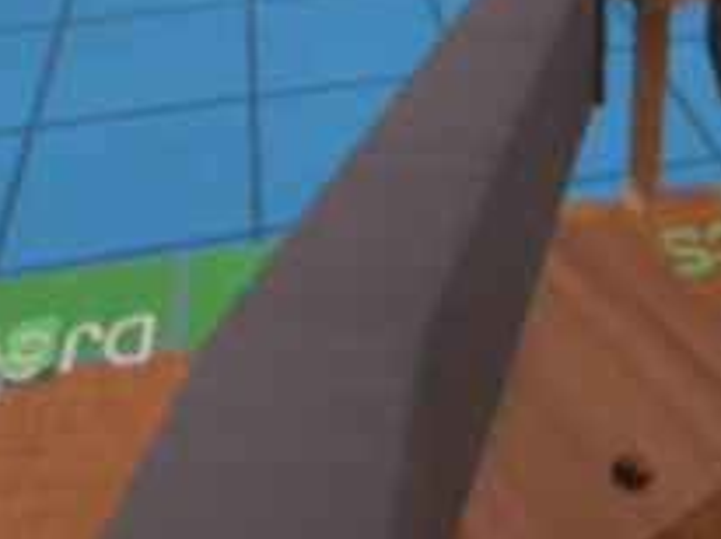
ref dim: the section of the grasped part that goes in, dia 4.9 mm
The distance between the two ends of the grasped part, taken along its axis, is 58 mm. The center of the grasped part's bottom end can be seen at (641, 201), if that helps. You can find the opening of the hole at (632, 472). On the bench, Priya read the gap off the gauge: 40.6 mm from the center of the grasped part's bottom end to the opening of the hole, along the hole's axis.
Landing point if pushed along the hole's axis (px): (633, 424)
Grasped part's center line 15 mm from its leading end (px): (647, 108)
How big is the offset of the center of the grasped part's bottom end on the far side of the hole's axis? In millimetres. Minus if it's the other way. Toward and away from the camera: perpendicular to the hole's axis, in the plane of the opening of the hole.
8.3
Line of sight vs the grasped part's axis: 53°
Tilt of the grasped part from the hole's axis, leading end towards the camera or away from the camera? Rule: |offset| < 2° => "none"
none
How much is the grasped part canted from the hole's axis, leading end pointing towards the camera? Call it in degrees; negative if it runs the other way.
1
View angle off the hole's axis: 41°
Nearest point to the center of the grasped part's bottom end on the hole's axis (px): (641, 241)
